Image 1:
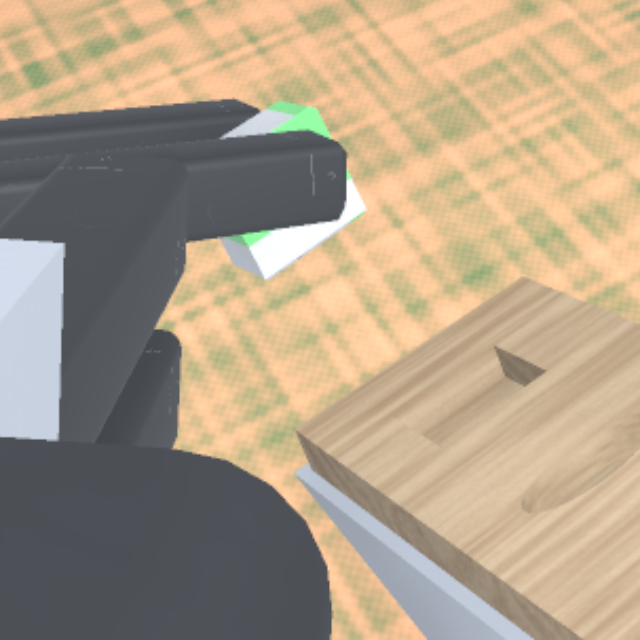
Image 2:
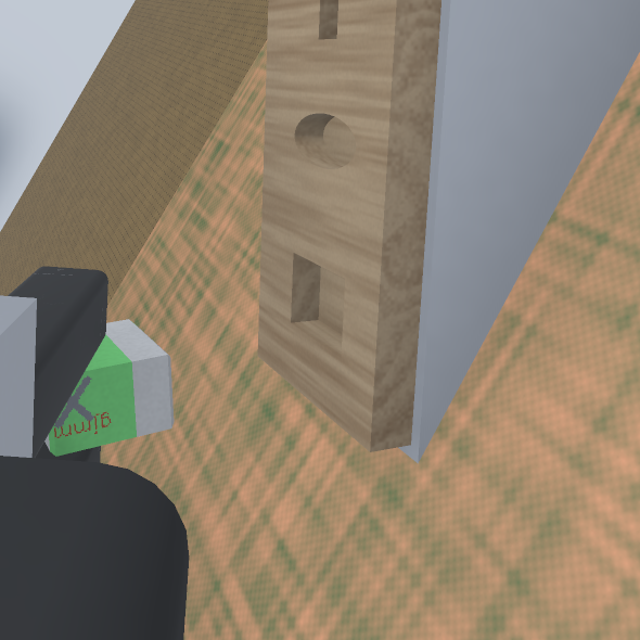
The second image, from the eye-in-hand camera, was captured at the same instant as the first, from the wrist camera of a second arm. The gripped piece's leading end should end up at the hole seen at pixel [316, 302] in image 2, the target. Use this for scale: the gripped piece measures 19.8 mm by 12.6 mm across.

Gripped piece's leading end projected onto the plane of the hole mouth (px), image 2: (353, 346)
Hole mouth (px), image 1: (468, 393)
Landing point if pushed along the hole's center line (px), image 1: (381, 438)

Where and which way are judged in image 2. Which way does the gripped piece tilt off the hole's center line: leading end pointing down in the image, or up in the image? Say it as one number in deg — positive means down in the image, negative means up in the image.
-5

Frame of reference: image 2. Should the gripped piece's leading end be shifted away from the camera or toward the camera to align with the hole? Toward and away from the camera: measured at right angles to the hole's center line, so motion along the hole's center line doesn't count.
Away

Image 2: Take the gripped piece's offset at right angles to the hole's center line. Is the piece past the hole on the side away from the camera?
No
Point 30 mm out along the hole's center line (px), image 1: (412, 243)

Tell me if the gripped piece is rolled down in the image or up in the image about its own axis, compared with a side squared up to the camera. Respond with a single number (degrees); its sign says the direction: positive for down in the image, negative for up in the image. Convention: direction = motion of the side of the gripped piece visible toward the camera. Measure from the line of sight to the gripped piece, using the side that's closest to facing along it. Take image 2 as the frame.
23
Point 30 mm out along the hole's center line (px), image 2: (175, 315)
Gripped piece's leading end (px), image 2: (153, 370)
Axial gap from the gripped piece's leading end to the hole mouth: 39 mm
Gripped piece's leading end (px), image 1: (301, 240)
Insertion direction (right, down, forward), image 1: [0.31, 0.90, 0.31]

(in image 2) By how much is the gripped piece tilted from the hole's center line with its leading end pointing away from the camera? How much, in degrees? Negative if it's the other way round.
2

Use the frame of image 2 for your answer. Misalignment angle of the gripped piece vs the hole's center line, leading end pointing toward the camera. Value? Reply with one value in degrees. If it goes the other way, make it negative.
-2
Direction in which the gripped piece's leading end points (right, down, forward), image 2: [0.90, -0.12, 0.43]
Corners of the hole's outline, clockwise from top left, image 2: (293, 252), (345, 278), (341, 357), (290, 322)
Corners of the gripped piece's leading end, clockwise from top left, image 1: (240, 266), (331, 204), (362, 214), (269, 279)
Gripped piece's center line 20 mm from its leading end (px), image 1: (246, 133)
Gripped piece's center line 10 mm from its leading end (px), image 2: (95, 382)

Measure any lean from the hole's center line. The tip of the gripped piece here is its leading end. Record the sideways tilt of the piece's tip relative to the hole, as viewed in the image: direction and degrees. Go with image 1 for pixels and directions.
Right, 5°

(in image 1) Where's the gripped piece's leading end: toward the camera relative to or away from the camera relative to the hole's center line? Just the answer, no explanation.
Toward

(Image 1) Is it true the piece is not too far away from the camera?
Yes

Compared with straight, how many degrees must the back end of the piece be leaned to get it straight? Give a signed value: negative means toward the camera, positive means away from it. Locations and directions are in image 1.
-2°
